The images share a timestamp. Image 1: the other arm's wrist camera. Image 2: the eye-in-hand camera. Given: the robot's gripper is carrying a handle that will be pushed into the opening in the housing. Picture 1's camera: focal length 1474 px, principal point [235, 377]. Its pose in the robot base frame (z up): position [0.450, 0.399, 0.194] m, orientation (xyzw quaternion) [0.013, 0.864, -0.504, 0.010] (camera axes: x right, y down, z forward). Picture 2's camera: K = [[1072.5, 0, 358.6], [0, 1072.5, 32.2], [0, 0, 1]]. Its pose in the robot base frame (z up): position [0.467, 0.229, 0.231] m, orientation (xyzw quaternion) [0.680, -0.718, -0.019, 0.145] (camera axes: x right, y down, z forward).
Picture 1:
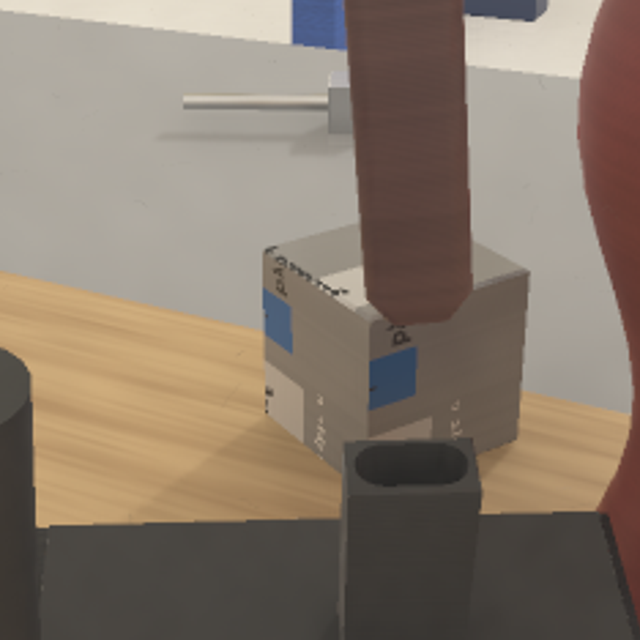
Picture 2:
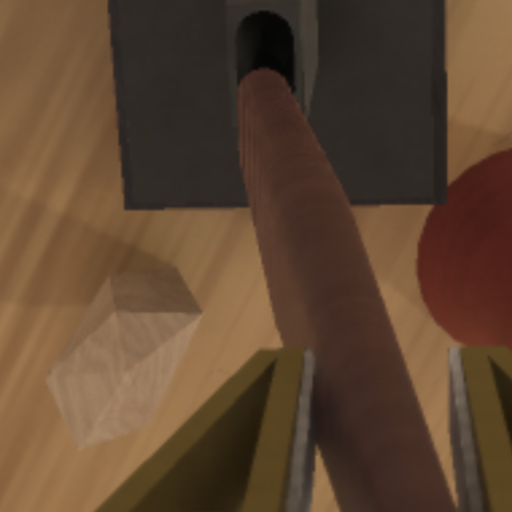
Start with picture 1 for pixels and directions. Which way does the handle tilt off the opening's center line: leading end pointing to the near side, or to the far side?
Near side

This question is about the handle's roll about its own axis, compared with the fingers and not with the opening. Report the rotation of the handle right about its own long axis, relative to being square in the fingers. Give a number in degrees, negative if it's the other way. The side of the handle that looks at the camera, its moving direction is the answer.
0

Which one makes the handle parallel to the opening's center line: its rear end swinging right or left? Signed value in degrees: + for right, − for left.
+6

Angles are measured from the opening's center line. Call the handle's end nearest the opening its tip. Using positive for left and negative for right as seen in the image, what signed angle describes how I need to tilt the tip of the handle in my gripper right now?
6°

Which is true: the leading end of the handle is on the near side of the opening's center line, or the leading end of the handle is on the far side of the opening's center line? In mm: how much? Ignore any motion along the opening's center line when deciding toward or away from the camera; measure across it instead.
Far side, 2 mm

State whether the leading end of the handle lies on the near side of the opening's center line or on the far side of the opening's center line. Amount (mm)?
Far side, 2 mm
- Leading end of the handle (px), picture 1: [420, 317]
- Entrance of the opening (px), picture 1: [411, 464]
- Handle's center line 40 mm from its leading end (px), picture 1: [405, 33]
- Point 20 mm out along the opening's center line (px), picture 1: [418, 361]
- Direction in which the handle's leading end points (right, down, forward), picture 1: [0.11, 0.86, 0.50]
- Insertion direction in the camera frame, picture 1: [0.03, 0.76, 0.65]
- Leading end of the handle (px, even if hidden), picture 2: [262, 119]
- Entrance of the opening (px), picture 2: [265, 65]
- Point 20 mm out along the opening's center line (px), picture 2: [250, 104]
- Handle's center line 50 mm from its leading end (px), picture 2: [309, 256]
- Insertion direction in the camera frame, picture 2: [0.01, -0.23, 0.97]
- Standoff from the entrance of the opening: 26 mm
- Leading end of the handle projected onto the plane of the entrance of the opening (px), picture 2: [279, 65]
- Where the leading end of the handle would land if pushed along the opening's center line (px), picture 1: [410, 454]

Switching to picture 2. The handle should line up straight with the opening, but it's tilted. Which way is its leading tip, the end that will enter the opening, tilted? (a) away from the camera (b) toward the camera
a

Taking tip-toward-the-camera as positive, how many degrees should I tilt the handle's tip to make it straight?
8 degrees
